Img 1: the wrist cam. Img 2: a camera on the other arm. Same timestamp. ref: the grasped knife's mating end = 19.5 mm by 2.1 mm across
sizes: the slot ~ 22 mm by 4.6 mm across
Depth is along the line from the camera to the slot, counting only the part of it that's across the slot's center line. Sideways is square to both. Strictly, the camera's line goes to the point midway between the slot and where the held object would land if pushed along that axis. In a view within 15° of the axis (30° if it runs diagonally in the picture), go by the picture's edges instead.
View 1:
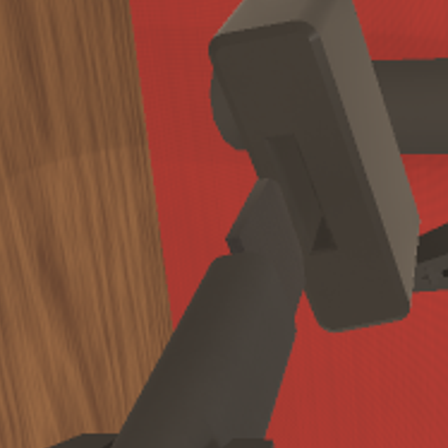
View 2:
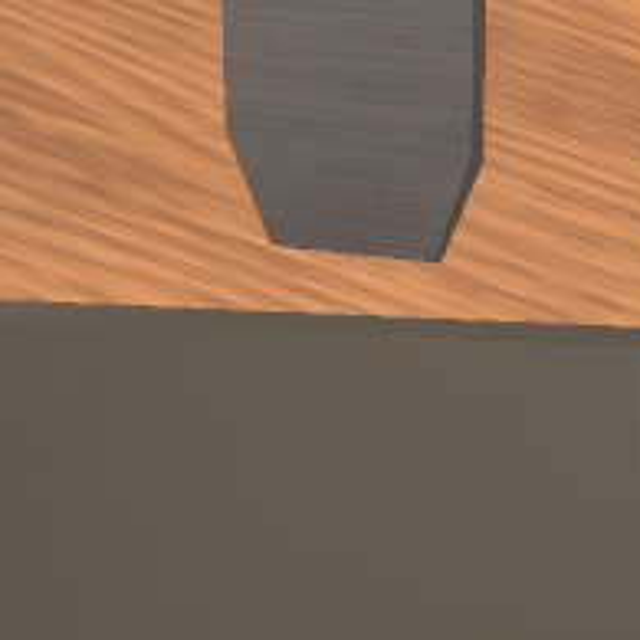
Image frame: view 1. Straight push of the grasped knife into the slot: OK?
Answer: Not yet. Swing the grasped knife's rear end 4° to the far side, pivoting on its tip. Shift the grasped knife 0.001 m right and 0.003 m to the near side. Then slide it straight in.
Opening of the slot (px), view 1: x=301, y=196
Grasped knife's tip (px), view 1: x=287, y=218
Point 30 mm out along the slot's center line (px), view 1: x=277, y=263
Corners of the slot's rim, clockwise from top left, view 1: x=267, y=140, x=291, y=136, x=333, y=247, x=310, y=252
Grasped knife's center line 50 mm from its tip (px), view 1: x=242, y=329
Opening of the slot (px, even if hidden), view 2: x=363, y=335
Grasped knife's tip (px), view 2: x=355, y=253
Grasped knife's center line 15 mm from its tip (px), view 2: x=354, y=48
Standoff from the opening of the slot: 0.006 m
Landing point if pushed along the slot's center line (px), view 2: x=359, y=338
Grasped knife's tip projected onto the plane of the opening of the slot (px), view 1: x=292, y=205

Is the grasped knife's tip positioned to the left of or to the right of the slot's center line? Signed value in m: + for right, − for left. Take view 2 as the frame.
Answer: 0.000
